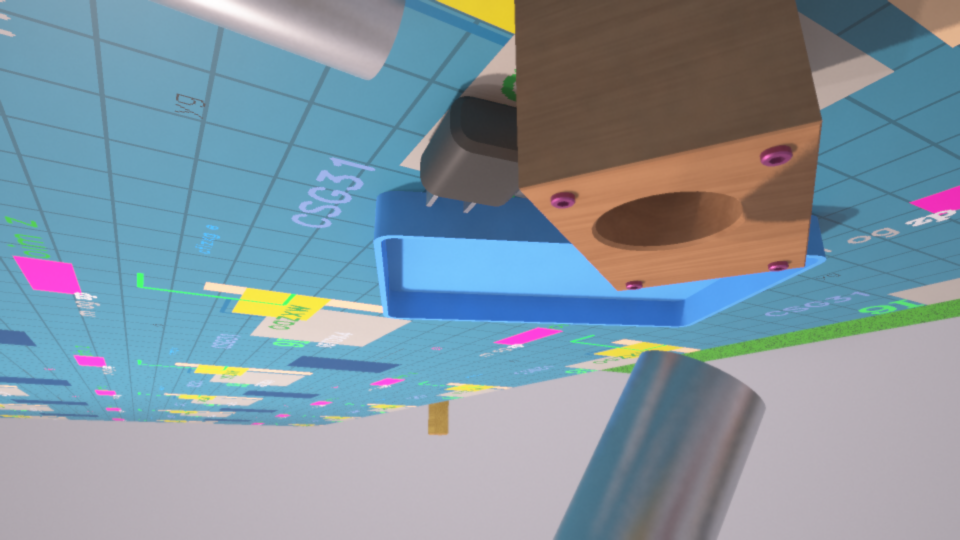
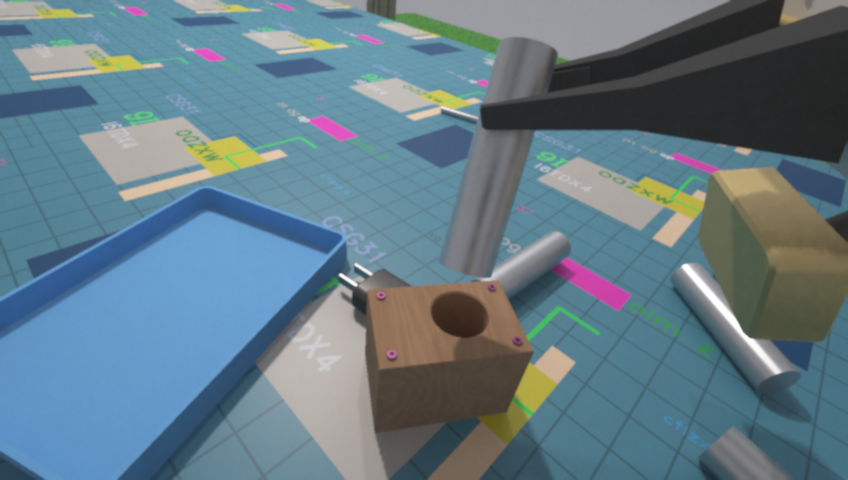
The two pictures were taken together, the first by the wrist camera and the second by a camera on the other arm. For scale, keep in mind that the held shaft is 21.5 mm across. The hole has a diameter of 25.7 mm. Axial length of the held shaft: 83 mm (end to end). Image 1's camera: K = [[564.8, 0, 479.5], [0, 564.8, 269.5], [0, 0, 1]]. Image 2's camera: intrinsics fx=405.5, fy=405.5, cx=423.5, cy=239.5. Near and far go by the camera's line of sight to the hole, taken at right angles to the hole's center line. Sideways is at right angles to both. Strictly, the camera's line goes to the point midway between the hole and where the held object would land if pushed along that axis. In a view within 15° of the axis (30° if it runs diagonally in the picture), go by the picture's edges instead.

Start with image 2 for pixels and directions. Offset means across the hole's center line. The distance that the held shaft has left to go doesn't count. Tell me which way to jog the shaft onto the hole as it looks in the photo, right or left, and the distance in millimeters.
Right, 2.5 millimeters
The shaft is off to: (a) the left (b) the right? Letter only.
a
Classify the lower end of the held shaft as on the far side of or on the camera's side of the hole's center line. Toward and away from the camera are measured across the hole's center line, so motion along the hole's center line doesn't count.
camera's side
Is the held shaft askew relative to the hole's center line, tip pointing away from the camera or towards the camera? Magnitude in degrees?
towards, 30°
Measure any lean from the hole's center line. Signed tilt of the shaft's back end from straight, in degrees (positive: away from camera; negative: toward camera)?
+30°
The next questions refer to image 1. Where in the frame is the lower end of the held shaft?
(698, 383)
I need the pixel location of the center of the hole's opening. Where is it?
(667, 224)
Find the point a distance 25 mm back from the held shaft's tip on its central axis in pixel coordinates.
(639, 522)
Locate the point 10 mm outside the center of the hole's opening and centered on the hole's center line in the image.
(673, 276)
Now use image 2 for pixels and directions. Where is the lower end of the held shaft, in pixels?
(464, 268)
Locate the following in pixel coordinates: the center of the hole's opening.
(460, 313)
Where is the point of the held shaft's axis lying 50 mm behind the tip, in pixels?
(501, 141)
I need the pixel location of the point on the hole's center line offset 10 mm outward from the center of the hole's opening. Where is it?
(464, 297)
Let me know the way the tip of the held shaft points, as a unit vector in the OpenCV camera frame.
[-0.26, 0.95, 0.15]
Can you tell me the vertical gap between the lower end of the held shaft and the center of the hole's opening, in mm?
28.4 mm
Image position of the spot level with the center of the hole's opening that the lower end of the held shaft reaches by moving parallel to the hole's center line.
(453, 316)
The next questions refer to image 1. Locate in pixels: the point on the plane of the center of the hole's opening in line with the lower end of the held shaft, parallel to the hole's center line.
(679, 230)
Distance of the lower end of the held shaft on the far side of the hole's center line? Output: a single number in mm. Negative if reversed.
3.5
